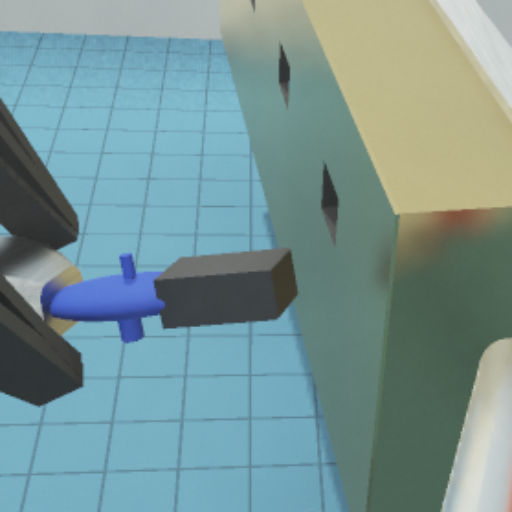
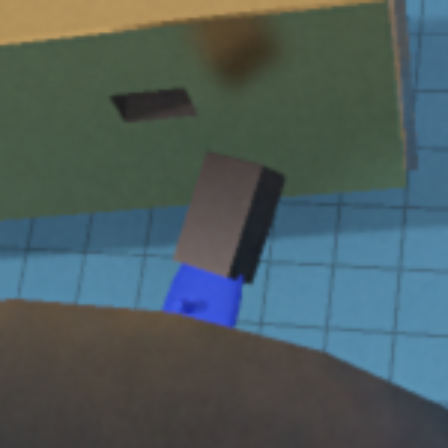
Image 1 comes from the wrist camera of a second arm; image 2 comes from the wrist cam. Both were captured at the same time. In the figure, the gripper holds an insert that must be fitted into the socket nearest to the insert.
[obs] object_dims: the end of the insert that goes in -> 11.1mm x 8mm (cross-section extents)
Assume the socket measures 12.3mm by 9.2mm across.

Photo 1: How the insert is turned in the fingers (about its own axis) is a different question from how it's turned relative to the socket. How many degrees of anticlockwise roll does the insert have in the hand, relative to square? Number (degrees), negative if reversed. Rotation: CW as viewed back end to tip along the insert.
+34

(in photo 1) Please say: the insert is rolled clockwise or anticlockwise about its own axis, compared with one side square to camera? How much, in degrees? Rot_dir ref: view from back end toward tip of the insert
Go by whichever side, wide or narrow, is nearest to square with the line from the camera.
clockwise, 18°

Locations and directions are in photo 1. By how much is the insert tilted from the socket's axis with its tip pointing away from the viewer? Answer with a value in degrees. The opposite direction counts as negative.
-27

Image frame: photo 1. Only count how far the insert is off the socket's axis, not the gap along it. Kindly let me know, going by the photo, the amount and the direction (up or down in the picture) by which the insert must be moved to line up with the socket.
Up, 12.2 mm

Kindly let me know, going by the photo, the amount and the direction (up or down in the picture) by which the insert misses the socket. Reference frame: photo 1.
Down, 12.2 mm

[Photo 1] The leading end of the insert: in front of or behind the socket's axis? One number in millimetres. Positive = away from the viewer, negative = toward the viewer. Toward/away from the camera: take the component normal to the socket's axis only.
-9.3

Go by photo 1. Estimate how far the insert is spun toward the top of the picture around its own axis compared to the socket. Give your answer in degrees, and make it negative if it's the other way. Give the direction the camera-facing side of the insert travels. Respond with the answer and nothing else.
+18
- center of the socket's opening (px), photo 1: [329, 203]
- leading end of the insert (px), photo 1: [284, 282]
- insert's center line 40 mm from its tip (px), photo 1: [47, 303]
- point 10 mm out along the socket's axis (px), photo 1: [269, 207]
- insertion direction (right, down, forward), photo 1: [0.95, -0.04, 0.32]
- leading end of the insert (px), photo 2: [247, 163]
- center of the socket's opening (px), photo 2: [154, 105]
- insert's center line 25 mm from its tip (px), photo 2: [200, 309]
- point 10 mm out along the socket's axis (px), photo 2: [152, 161]
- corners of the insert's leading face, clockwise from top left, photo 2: [208, 150], [262, 164], [285, 175], [232, 162]
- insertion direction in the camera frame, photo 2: [0.00, -0.95, 0.32]
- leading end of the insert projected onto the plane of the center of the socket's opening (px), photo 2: [246, 111]
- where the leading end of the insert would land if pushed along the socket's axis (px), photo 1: [345, 277]

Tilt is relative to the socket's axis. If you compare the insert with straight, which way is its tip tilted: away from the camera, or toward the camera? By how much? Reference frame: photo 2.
Toward the camera, 21 degrees

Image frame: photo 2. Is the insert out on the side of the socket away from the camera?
Yes

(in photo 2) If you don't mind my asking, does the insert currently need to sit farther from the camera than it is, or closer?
closer
